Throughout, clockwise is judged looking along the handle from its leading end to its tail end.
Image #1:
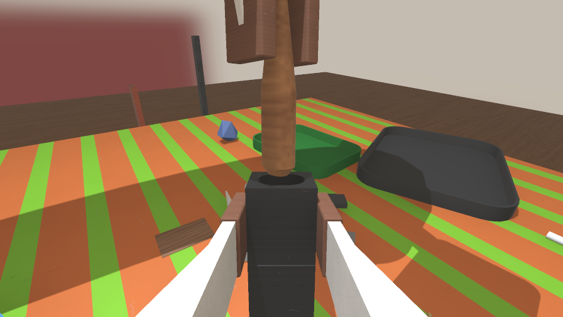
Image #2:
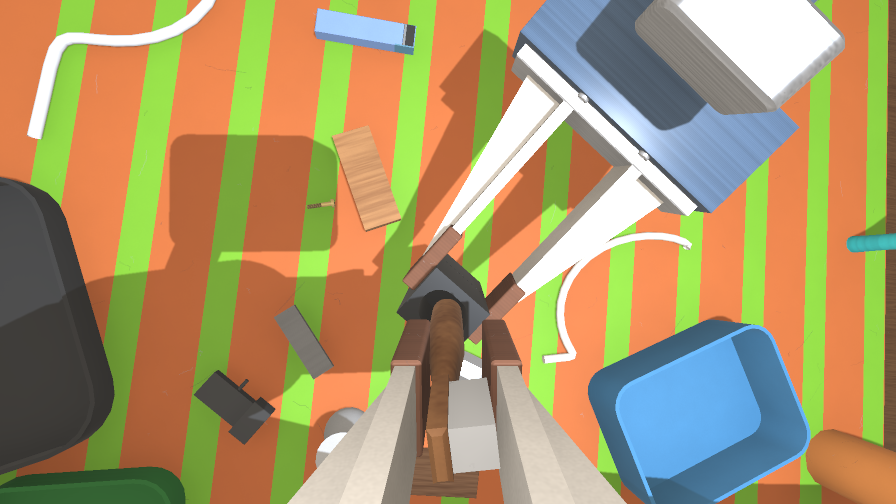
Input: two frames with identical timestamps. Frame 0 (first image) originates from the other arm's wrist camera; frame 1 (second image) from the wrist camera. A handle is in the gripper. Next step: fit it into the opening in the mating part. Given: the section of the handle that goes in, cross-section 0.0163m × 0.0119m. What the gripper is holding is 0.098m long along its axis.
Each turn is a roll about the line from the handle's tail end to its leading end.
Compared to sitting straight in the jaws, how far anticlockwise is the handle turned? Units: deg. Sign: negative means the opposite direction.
-6.4
